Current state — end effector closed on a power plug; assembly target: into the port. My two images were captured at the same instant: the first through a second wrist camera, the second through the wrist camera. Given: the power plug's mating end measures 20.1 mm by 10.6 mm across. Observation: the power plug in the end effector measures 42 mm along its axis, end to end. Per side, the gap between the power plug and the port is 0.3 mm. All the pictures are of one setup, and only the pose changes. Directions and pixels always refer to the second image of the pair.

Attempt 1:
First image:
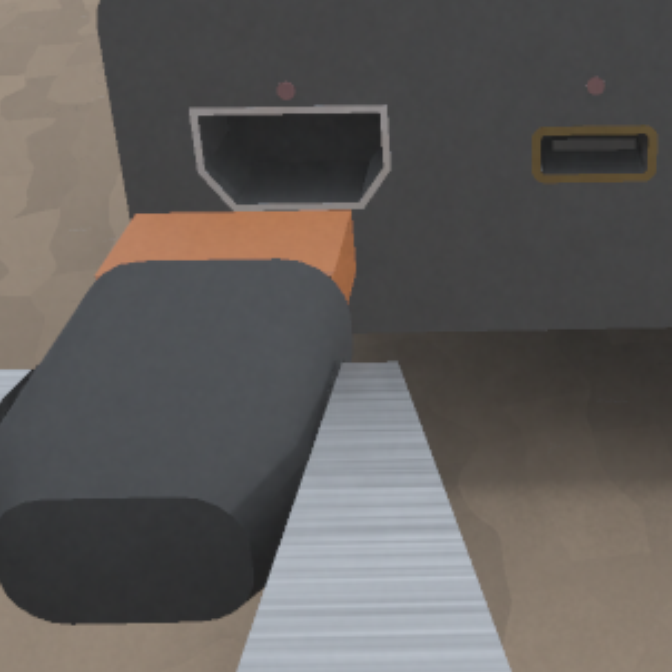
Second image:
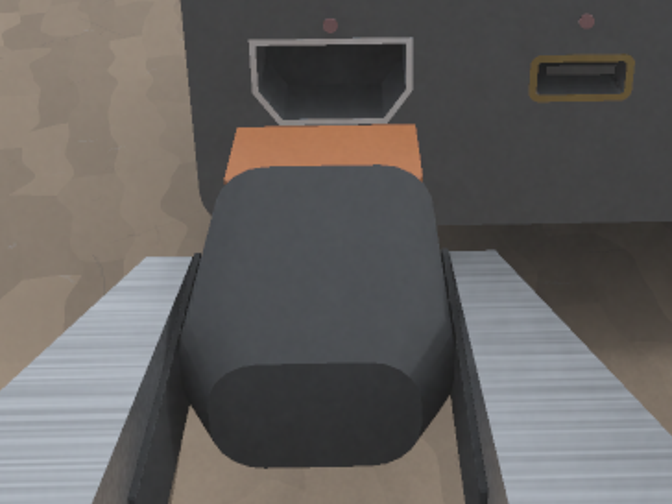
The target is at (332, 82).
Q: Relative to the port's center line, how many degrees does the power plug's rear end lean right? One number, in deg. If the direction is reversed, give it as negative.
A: 0
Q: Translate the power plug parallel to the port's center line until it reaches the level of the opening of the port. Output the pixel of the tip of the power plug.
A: (332, 82)

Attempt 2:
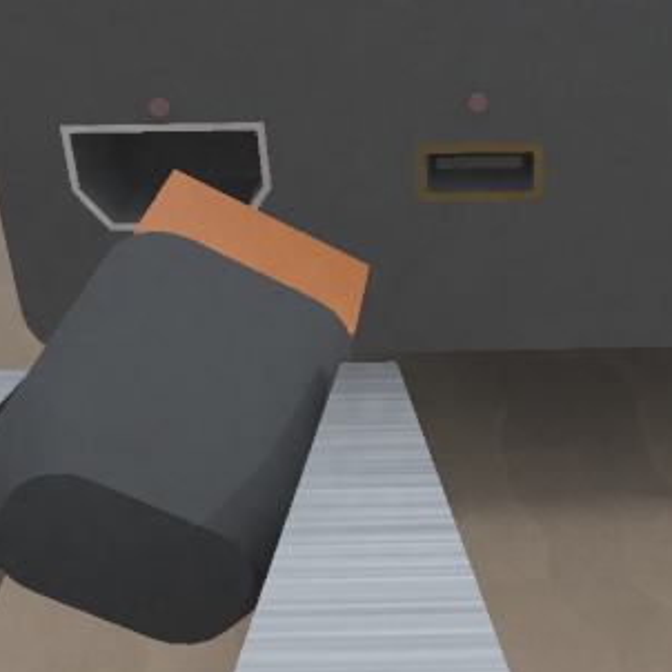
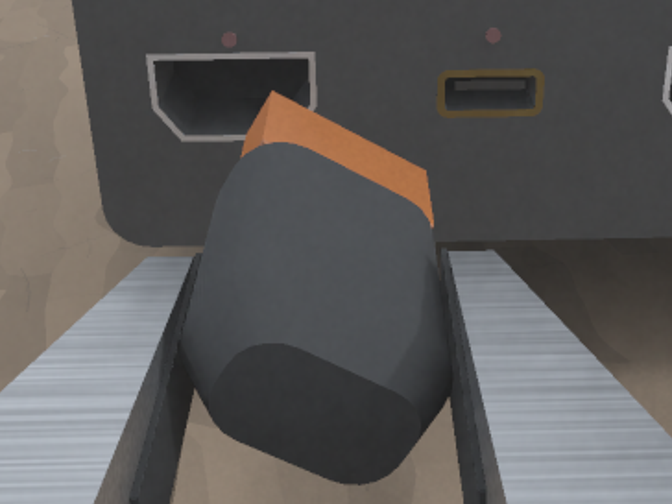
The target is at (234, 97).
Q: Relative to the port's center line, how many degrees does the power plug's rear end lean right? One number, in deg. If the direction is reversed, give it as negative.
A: 0
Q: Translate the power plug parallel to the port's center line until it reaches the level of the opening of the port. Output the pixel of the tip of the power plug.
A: (331, 93)

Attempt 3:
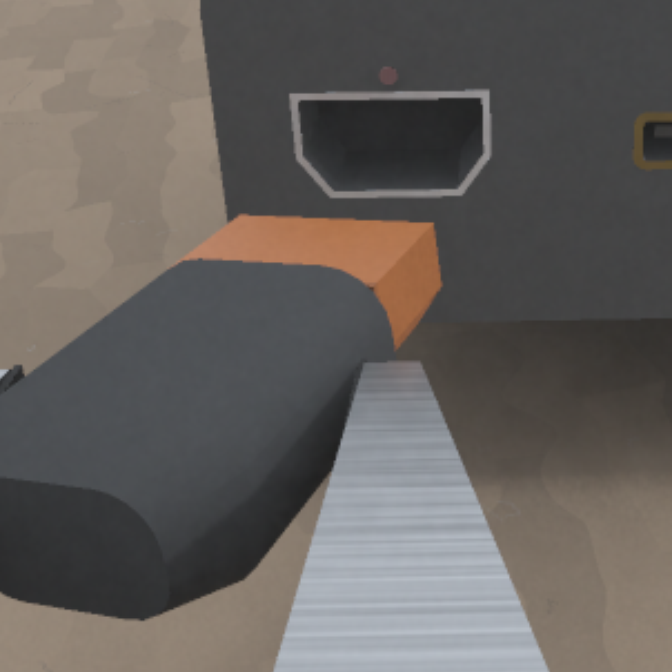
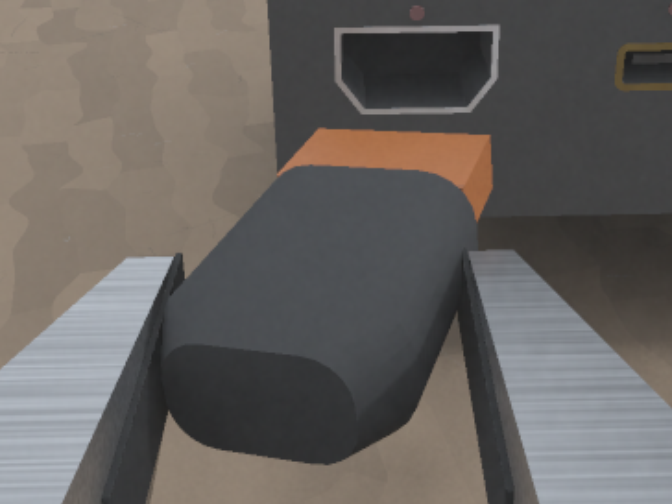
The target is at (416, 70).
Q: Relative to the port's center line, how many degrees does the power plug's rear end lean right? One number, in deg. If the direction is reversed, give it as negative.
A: -18
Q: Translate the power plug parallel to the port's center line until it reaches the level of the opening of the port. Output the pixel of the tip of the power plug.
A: (396, 86)
